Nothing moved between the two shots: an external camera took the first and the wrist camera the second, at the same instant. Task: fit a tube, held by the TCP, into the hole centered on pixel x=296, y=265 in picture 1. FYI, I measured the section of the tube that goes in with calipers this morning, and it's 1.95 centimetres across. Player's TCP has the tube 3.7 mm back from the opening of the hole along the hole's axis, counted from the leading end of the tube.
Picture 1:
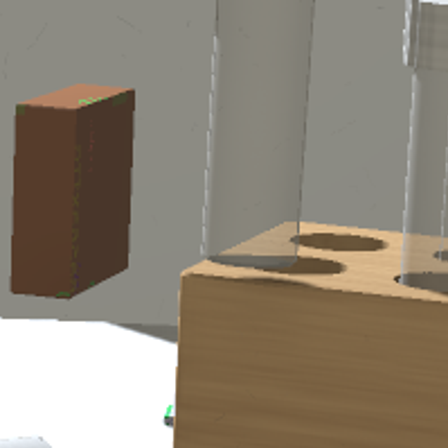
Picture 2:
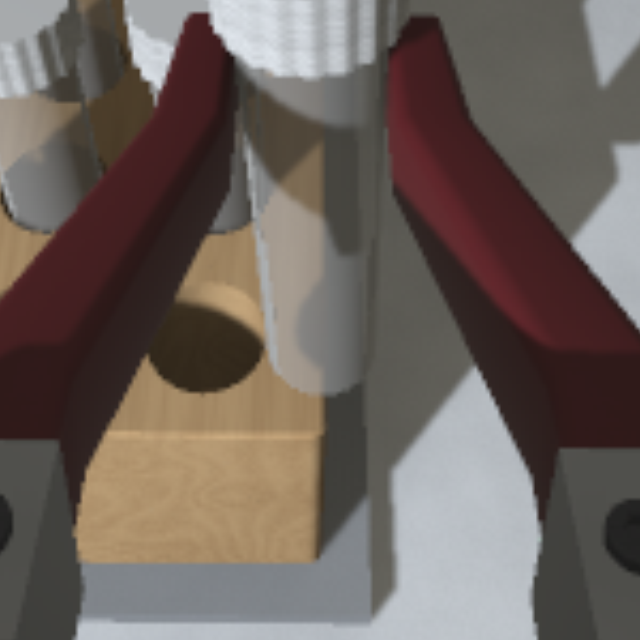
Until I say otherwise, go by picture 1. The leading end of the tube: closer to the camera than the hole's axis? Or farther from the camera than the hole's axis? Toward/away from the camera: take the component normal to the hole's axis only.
Closer
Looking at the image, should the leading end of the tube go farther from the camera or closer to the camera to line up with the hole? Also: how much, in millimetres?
Farther, 19.3 mm
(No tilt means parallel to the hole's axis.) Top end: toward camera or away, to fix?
toward
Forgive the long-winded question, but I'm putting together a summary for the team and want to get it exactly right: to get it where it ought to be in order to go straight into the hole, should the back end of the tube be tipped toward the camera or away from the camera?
Toward
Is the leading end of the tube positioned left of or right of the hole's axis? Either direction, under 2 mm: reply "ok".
Left
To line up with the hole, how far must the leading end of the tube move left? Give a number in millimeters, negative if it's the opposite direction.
-9.8
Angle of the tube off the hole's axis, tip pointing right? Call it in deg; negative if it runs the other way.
-1
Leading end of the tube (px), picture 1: [249, 261]
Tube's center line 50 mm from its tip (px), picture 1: [265, 10]
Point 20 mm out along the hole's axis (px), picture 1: [301, 169]
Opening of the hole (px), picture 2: [206, 336]
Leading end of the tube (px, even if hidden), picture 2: [322, 346]
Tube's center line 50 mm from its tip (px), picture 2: [316, 188]
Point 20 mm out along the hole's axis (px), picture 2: [198, 281]
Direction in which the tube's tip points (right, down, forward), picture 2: [0.03, 0.66, 0.75]
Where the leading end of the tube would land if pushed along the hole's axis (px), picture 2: [321, 355]
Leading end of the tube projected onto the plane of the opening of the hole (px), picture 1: [248, 279]
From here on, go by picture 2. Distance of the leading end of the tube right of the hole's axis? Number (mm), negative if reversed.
21.0
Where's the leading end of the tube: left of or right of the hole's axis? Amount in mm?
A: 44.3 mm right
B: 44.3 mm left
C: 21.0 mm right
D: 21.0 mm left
C
